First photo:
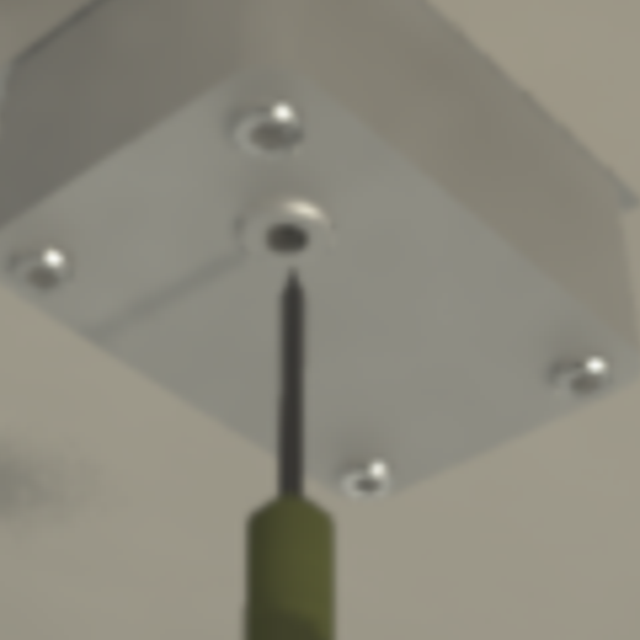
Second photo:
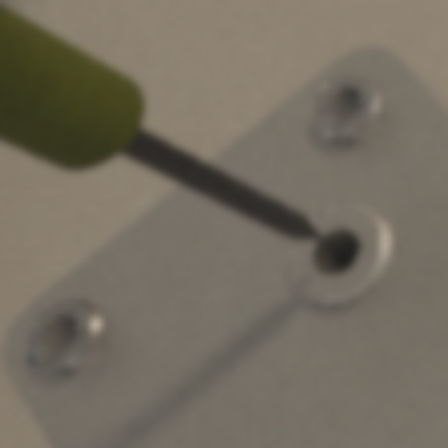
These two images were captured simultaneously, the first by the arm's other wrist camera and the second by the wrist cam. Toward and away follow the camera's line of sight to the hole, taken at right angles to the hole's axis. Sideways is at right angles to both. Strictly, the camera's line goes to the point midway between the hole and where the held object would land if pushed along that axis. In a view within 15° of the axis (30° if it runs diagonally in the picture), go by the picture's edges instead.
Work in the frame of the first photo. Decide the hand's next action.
It's lined up and straight, so guide it straight in.
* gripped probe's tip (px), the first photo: (293, 268)
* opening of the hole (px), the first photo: (286, 238)
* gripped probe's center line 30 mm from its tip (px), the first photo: (289, 585)
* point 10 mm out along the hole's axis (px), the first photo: (284, 332)
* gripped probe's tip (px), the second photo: (320, 238)
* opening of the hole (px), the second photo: (336, 252)
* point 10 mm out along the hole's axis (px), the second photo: (260, 213)
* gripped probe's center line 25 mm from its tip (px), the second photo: (90, 119)
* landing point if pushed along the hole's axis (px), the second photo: (344, 250)
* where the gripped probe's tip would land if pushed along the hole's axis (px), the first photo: (293, 238)
